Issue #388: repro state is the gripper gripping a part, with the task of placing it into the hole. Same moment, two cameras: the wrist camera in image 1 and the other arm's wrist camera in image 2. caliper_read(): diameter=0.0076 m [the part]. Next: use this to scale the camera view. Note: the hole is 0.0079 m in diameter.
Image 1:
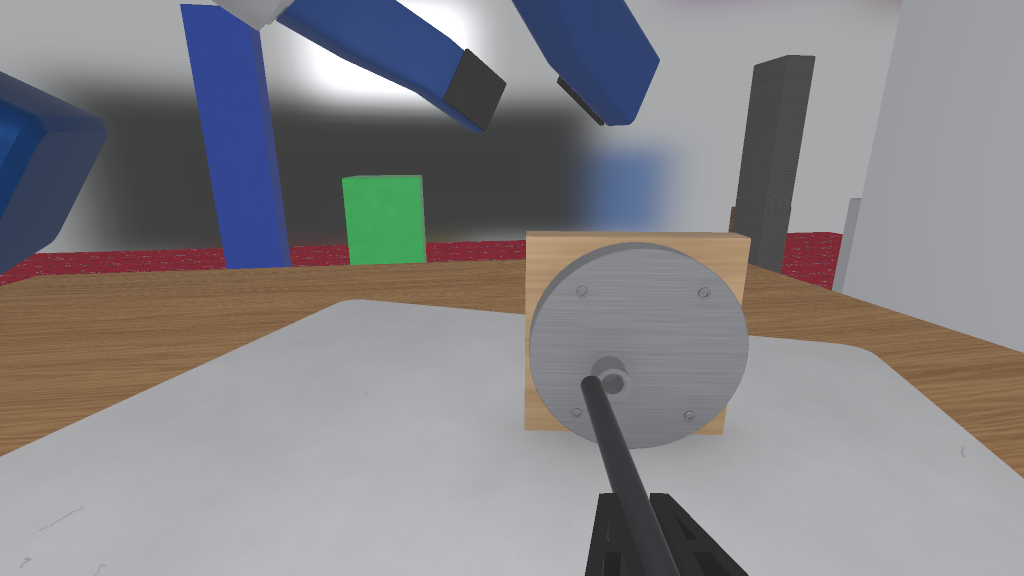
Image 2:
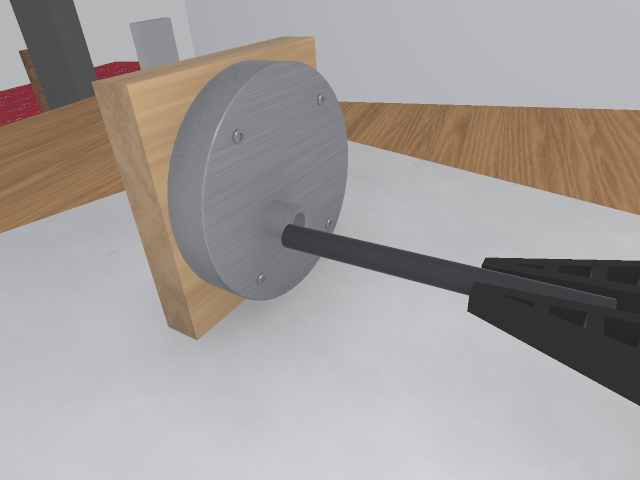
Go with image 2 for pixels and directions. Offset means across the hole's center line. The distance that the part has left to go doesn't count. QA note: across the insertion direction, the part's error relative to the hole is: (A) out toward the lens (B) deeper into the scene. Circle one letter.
A

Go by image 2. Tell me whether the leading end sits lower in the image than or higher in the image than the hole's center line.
Lower

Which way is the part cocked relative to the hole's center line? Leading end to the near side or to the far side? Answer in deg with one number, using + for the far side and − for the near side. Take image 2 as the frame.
-2

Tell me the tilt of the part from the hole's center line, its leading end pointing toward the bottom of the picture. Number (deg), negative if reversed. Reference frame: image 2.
+1

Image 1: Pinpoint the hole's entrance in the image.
[613, 385]

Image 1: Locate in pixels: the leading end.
[591, 385]

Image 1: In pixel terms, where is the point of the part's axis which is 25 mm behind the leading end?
[605, 424]

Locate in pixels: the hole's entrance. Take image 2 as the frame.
[300, 225]

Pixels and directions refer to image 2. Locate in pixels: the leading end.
[288, 235]

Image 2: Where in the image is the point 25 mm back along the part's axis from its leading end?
[360, 253]

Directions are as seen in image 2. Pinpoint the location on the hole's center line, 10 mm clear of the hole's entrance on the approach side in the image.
[326, 231]

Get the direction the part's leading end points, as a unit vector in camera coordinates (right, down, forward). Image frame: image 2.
[-0.86, -0.21, 0.46]

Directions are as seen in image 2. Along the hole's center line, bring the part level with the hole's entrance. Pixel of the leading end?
[285, 235]

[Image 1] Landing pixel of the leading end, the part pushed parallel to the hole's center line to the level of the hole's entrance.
[590, 383]
